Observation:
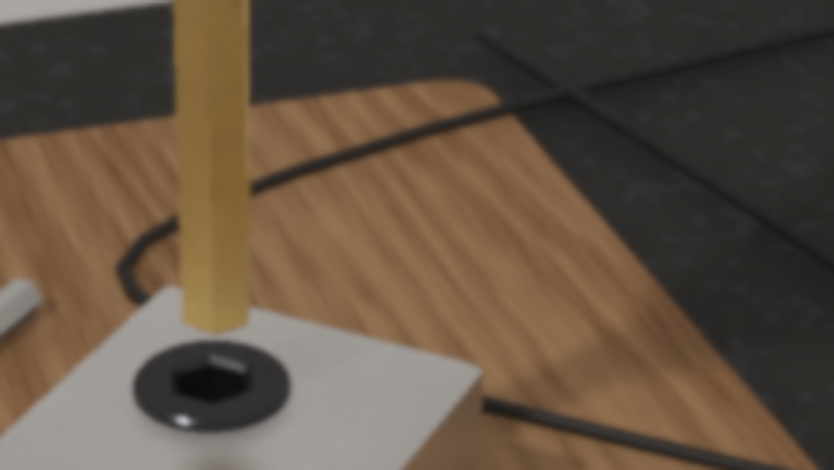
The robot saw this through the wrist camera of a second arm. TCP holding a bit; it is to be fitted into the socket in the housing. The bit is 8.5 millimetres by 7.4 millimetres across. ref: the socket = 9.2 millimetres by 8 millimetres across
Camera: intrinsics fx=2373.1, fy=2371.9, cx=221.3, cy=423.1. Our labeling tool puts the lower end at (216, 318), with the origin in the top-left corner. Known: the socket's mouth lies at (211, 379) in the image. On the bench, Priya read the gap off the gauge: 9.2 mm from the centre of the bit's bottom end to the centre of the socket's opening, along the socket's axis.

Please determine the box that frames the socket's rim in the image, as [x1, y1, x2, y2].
[177, 359, 246, 399]
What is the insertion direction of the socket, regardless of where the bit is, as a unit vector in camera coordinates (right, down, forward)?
[0.02, 0.84, 0.55]
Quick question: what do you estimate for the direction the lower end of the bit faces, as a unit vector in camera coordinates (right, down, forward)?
[0.01, 0.83, 0.55]
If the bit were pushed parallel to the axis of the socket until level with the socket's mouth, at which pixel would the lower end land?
(218, 387)
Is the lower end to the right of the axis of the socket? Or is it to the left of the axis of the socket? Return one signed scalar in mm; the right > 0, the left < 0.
+0.7
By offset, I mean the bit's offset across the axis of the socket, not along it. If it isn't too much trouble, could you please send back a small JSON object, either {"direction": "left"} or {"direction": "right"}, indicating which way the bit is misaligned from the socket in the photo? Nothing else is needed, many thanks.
{"direction": "right"}
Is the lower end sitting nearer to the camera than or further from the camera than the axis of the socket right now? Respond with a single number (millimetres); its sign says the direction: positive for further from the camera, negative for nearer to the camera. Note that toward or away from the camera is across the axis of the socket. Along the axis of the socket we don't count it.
-1.7
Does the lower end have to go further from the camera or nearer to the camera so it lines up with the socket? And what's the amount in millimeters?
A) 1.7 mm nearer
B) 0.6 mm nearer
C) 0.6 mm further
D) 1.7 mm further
D
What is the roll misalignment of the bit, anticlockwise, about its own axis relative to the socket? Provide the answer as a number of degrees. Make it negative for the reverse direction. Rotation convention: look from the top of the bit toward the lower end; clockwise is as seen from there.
-6.5
